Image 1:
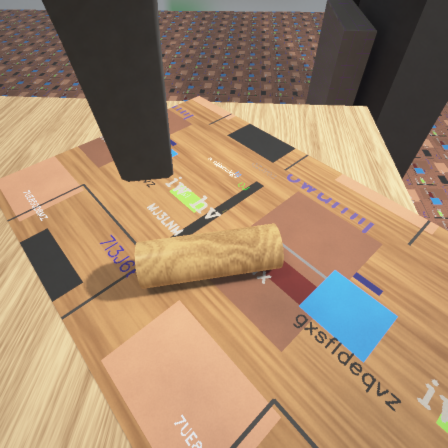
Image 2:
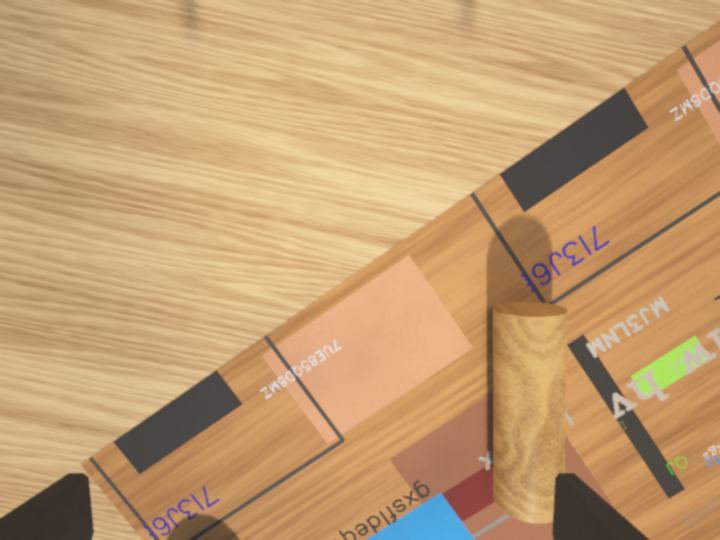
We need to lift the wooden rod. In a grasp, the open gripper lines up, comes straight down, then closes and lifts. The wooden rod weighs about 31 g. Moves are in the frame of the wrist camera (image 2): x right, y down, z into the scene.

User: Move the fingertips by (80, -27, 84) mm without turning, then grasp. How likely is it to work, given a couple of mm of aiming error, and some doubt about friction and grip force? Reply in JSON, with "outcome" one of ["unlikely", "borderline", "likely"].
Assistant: {"outcome": "likely"}
